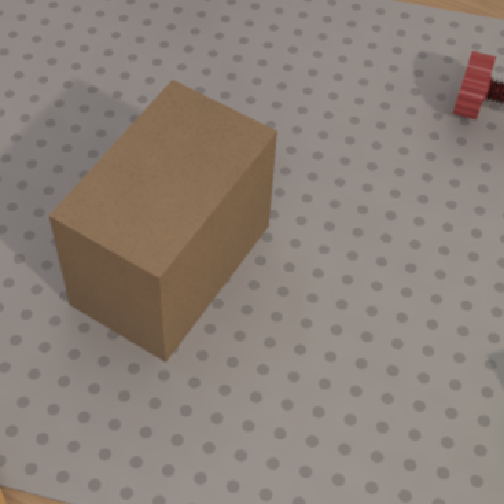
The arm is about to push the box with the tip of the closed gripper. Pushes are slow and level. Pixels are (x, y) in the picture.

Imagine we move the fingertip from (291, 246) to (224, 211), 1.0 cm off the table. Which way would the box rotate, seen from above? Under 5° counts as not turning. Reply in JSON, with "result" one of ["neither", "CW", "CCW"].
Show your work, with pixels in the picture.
In the picture, it goes mostly left.
The center of mass is at (169, 221). Projected to the push's height, it's at (171, 255).
The push's line passes above the center of mass.
Pushing left, above the center of mass, turns it counterclockwise.
Answer: {"result": "CCW"}
